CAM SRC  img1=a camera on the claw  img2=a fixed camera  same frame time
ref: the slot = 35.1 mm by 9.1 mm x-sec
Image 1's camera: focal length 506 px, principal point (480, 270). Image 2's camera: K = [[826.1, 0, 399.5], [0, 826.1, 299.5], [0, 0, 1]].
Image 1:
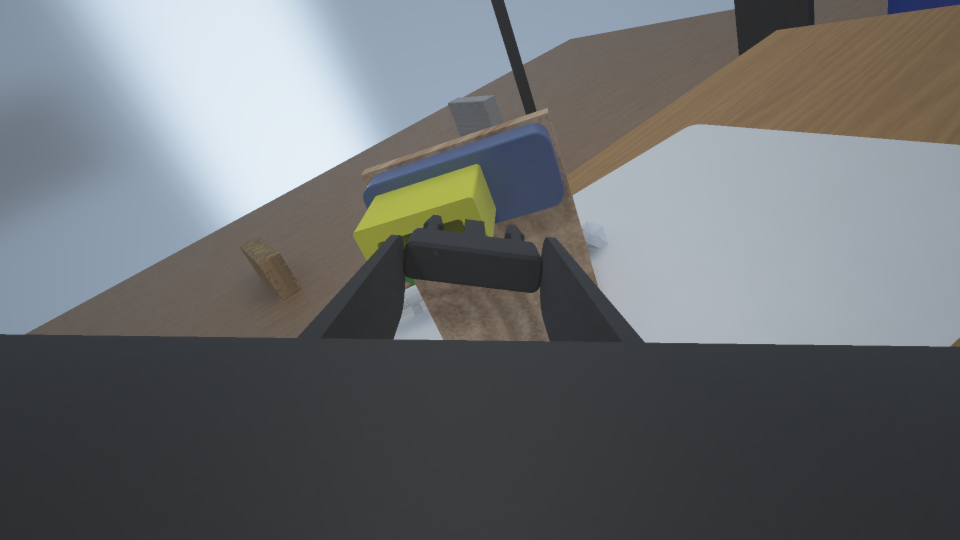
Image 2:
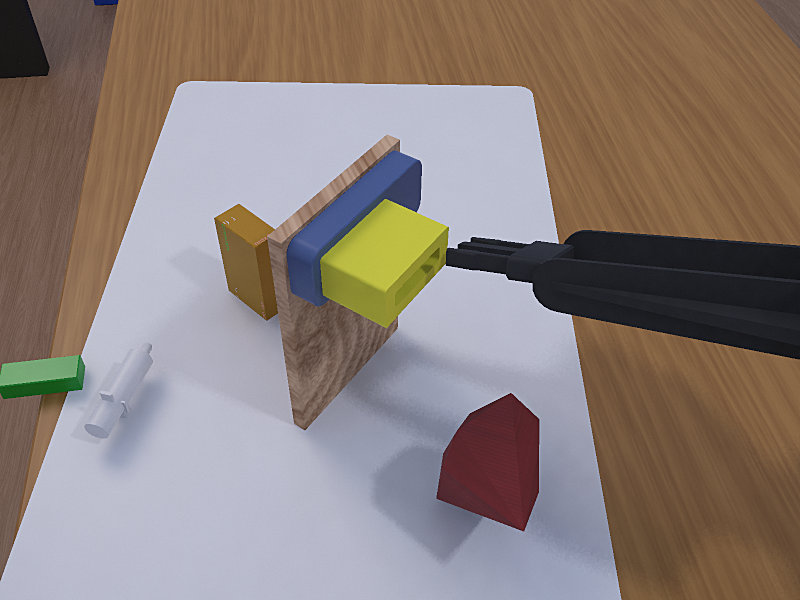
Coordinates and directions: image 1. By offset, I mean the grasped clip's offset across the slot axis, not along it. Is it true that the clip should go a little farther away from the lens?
Yes
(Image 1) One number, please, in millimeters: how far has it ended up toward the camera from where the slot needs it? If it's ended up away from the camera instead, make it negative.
+14.3 mm
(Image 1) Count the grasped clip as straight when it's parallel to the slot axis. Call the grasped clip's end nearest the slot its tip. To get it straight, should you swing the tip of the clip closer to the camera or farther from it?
closer
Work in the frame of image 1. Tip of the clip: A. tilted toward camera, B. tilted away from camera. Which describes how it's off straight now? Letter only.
B
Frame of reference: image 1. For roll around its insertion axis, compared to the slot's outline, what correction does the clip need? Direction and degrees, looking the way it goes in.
Counterclockwise 27°
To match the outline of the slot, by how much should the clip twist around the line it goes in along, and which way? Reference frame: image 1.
Anticlockwise, 27°.
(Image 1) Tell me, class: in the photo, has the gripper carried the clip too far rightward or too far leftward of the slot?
It has carried it too far rightward.
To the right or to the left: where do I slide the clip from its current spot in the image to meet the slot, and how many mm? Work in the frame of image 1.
To the left, 17.0 mm
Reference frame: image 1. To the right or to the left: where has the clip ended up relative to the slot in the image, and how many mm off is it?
To the right, 17.0 mm
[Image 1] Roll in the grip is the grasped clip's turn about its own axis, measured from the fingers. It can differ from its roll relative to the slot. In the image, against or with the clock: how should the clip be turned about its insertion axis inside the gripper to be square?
against the clock
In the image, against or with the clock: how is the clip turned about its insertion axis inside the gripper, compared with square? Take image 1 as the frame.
with the clock
